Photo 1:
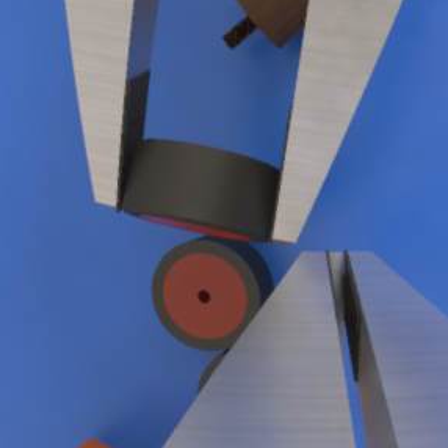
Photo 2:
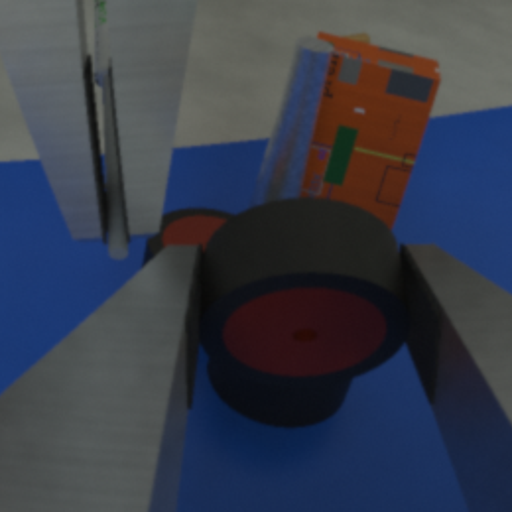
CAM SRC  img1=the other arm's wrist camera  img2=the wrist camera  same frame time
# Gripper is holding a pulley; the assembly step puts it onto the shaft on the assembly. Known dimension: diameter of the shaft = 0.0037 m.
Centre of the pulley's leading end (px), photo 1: x=195, y=228
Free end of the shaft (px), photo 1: x=335, y=252
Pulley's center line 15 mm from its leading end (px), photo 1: x=207, y=169
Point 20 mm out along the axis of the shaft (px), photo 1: x=334, y=171
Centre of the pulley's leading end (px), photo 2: x=300, y=260
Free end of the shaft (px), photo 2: x=118, y=253
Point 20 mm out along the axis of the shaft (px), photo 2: x=125, y=343
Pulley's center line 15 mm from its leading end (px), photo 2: x=304, y=325
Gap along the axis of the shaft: 0.54 cm
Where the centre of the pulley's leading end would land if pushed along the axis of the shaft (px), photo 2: x=295, y=238
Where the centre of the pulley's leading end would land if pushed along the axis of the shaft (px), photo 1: x=194, y=250

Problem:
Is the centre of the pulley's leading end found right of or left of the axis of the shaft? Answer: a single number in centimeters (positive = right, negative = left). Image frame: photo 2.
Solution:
3.34

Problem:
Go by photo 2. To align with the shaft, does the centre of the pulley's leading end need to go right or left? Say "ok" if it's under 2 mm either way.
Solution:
Left

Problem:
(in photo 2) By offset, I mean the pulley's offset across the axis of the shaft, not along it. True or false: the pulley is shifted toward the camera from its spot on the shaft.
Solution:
False

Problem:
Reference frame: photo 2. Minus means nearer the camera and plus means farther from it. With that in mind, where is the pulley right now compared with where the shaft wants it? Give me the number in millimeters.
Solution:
+3.4 mm

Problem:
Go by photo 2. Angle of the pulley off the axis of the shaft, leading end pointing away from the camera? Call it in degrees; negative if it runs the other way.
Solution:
3

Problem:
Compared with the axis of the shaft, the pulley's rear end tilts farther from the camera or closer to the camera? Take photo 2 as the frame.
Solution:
Closer
